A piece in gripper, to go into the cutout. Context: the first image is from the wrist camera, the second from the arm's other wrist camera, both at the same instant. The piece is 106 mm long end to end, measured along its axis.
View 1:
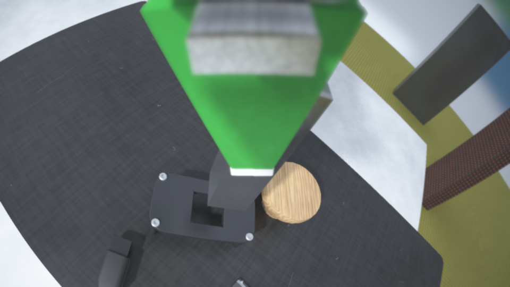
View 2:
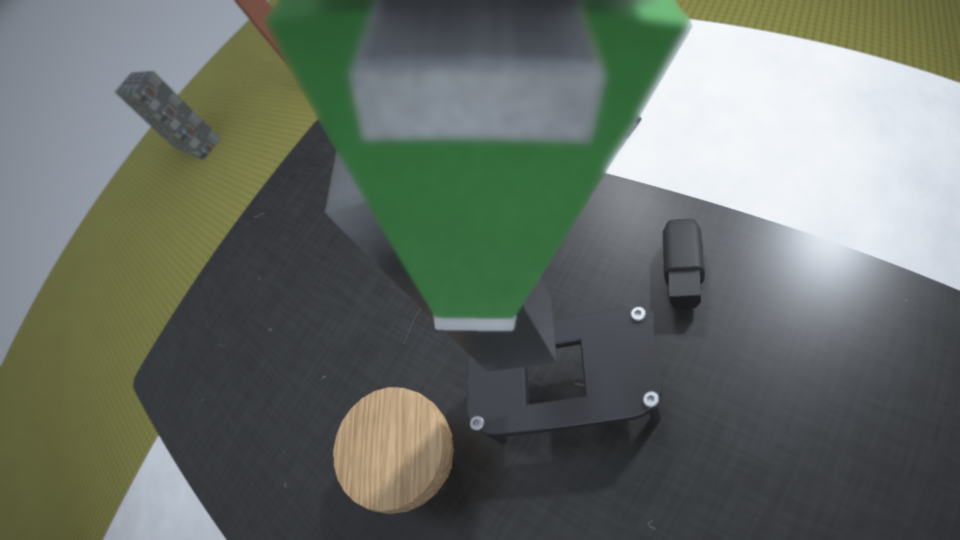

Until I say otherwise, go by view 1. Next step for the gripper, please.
Tilt the piece's top 4° right and 3° down in the image, pivoting on its tip. Shift the piece 2.0 mm left and 0.9 mm up in the image. Then guide it straight in.
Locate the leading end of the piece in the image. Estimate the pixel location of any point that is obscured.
(226, 191)
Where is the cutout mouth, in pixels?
(208, 208)
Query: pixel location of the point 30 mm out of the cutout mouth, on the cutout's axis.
(219, 195)
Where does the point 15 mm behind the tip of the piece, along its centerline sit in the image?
(232, 181)
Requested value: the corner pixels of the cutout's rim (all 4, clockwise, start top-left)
(194, 190), (225, 196), (223, 226), (191, 221)
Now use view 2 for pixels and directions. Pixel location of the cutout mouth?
(552, 371)
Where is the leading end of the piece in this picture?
(520, 335)
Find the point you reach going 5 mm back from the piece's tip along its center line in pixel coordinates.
(517, 330)
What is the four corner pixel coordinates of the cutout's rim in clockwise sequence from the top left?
(523, 349), (579, 339), (584, 395), (525, 404)
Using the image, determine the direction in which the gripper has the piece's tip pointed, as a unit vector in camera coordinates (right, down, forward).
[0.32, 0.46, 0.83]
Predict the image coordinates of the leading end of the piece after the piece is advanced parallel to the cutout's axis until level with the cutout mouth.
(548, 370)
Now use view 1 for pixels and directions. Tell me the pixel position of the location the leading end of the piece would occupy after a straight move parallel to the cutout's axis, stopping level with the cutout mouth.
(211, 210)
